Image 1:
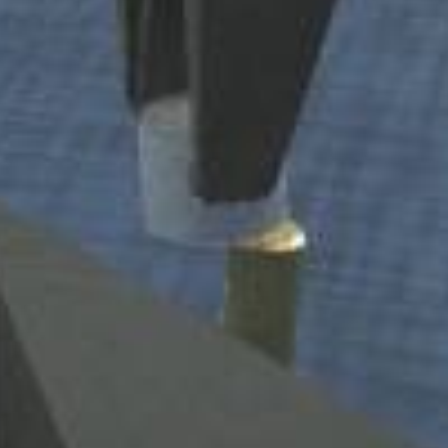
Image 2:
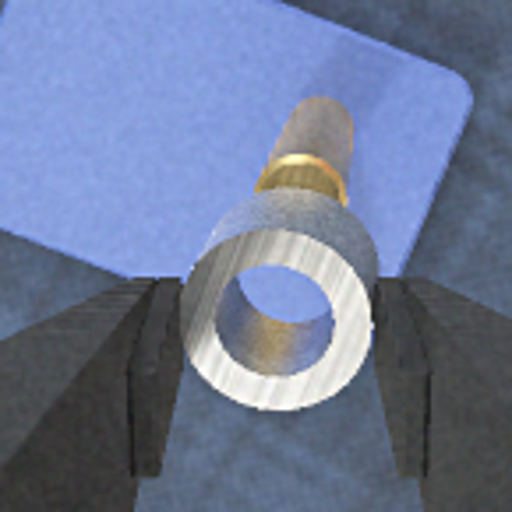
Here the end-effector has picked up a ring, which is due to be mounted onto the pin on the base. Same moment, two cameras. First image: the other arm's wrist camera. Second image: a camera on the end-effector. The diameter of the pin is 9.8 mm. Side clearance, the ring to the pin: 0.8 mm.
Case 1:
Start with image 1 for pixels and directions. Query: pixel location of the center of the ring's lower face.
(216, 218)

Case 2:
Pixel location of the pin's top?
(267, 229)

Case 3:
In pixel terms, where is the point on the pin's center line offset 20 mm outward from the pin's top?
(279, 85)

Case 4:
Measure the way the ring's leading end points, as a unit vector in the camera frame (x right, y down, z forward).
[0.12, 0.90, 0.41]

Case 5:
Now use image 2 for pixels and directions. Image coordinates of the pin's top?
(299, 201)

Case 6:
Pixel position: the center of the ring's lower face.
(291, 271)

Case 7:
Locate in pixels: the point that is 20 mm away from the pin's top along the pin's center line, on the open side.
(288, 242)

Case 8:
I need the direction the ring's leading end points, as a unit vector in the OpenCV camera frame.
[0.12, -0.37, 0.92]

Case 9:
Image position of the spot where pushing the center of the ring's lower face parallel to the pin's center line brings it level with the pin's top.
(293, 266)

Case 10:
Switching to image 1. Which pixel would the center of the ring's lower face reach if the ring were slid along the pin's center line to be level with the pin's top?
(215, 233)

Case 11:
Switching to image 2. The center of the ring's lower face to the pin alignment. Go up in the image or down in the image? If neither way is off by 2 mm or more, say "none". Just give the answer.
Up

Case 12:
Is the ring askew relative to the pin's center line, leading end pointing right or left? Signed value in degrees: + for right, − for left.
3

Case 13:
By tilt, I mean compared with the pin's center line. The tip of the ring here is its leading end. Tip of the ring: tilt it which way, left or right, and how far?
3° to the left

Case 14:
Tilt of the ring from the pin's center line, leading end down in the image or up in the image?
Up

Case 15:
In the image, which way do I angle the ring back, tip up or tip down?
Tip down

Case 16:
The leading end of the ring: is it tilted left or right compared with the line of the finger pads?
Right
